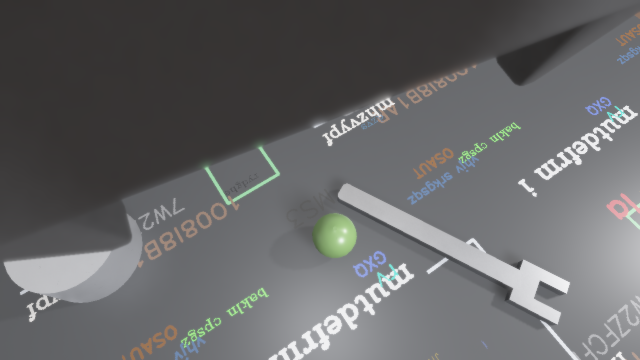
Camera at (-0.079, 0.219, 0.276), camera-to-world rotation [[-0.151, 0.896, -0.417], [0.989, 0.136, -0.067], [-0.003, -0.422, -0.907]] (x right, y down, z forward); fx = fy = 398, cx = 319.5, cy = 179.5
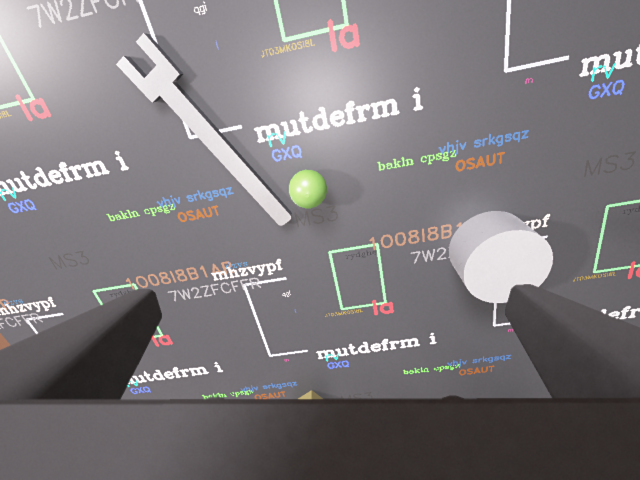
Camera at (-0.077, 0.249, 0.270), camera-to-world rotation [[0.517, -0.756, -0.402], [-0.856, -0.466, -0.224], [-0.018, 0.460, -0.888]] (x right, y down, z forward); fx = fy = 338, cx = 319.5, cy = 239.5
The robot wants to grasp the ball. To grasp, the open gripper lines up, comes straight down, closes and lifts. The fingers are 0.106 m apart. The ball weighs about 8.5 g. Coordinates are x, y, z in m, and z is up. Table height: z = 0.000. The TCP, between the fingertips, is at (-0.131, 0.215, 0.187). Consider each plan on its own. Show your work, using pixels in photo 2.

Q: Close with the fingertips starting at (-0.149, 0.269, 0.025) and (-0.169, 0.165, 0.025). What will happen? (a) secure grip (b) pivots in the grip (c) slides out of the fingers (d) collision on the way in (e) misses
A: Open fingertips: (250, 145) and (356, 235)
Their height above the table: 0.025 m
Way in: clear.
The fingers overlap it by 0.005 m from their tips.
They meet a corner or a slope.
That's too steep for friction to hold.
Answer: c

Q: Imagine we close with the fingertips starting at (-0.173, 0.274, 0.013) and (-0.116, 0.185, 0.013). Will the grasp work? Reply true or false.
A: Open fingertips: (234, 166) and (372, 163)
Their height above the table: 0.013 m
Way in: clear.
The fingers overlap it by 0.009 m from their tips.
They only catch its edge, so the first finger pushes it aside.
Answer: false

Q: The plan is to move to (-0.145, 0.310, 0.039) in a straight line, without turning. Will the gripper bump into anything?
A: Path of the gripper's tip: (330, 301) to (191, 111)
Height above the table: 0.187 m to 0.039 m
Nothing is in the way.
Answer: No

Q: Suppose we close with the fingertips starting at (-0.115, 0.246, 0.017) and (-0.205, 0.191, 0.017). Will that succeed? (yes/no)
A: Open fingertips: (303, 118) and (306, 248)
Their height above the table: 0.017 m
Way in: clear.
The fingers overlap it by 0.013 m from their tips.
Width at the pads: 0.028 m
Once gripped, the pads press on it about 10° from head-on.
Weight: about 8.5 g
Center of mass: (307, 189), 0.002 m horizontally from the middle of where it's gripped
The pads can hold that.
Answer: yes

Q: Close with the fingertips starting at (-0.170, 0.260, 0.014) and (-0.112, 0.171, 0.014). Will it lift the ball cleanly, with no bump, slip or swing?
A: Open fingertips: (252, 171) and (389, 168)
Their height above the table: 0.014 m
Way in: clear.
The fingers overlap it by 0.013 m from their tips.
They only catch its edge, so the first finger pushes it aside.
Answer: No

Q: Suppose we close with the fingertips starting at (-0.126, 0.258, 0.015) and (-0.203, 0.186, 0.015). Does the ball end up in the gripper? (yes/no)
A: Open fingertips: (281, 122) and (312, 249)
Their height above the table: 0.015 m
Way in: clear.
The fingers overlap it by 0.015 m from their tips.
Width at the pads: 0.028 m
Once gripped, the pads press on it about 15° from head-on.
Weight: about 8.5 g
Center of mass: (307, 189), 0.008 m horizontally from the middle of where it's gripped
The pads can hold that.
Answer: yes
